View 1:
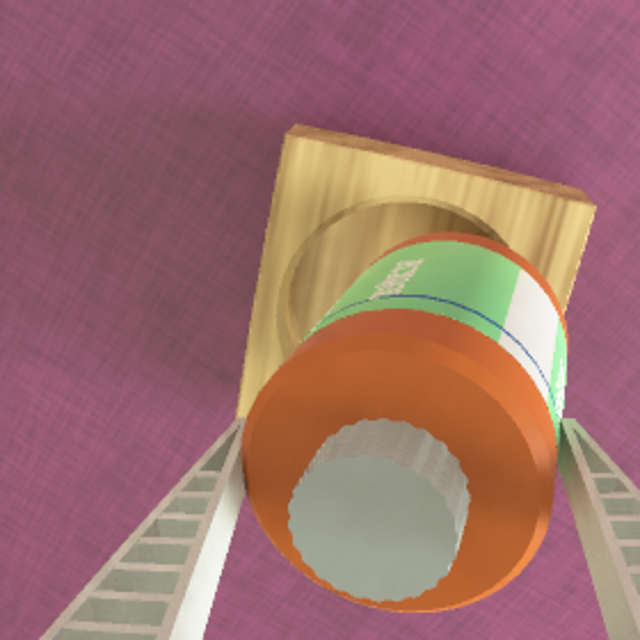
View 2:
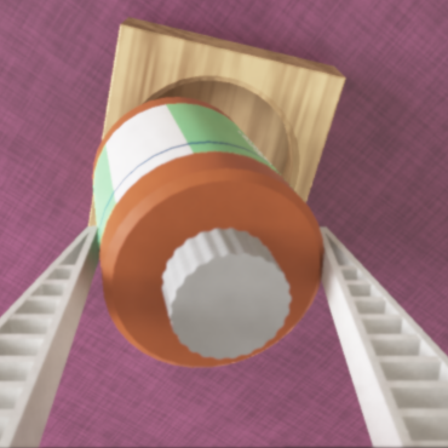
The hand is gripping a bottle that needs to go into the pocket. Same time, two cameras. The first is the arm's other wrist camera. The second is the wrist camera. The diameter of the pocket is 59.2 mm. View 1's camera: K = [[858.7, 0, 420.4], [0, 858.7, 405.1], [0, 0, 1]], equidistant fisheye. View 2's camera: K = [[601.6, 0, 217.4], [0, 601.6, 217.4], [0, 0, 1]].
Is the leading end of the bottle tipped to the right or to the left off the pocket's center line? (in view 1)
Right

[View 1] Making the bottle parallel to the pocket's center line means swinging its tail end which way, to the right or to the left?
Right

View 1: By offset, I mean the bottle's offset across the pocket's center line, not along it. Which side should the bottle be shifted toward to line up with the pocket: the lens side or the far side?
the lens side

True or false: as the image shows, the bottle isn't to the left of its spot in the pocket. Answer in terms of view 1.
True

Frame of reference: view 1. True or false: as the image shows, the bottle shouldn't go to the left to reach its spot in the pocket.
False

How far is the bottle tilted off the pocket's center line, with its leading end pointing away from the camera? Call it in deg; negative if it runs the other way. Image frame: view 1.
+1
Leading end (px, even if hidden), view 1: (455, 340)
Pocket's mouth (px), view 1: (404, 321)
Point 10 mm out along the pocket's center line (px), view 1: (404, 336)
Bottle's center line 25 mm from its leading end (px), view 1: (436, 382)
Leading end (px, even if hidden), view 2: (173, 174)
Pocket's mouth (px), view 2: (209, 166)
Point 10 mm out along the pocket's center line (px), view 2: (209, 176)
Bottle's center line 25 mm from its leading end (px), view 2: (186, 203)
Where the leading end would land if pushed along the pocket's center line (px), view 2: (175, 164)
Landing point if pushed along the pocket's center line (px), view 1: (453, 325)
